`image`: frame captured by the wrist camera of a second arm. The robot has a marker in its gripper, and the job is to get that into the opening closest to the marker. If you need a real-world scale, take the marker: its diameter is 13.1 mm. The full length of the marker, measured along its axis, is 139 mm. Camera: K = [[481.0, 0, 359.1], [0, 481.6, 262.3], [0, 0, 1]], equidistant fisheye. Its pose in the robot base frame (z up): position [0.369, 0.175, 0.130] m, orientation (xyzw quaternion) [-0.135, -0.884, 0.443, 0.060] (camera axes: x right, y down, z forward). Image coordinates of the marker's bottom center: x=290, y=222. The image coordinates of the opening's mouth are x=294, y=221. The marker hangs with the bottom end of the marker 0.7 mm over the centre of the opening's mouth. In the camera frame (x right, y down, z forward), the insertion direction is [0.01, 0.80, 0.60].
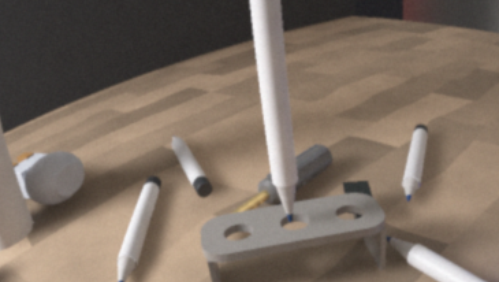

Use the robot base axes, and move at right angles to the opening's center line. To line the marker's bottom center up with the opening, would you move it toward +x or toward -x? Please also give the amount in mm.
-x, 2.3 mm
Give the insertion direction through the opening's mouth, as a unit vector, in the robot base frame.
[0.00, 0.00, -1.00]
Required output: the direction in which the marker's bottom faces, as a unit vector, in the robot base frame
[-0.03, -0.02, -1.00]
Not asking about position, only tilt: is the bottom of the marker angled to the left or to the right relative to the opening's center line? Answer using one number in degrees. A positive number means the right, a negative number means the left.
1
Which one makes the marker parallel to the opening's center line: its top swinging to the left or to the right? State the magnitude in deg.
Right, 1°
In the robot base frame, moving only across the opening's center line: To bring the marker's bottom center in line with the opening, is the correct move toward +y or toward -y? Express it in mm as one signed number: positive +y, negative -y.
-0.8
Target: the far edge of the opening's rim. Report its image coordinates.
x=294, y=214
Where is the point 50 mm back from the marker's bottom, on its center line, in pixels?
x=280, y=137
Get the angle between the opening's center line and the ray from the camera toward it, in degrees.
58°
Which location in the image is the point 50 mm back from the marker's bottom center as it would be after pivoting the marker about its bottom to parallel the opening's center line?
x=282, y=136
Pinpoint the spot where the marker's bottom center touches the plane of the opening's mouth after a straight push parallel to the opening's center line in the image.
x=291, y=223
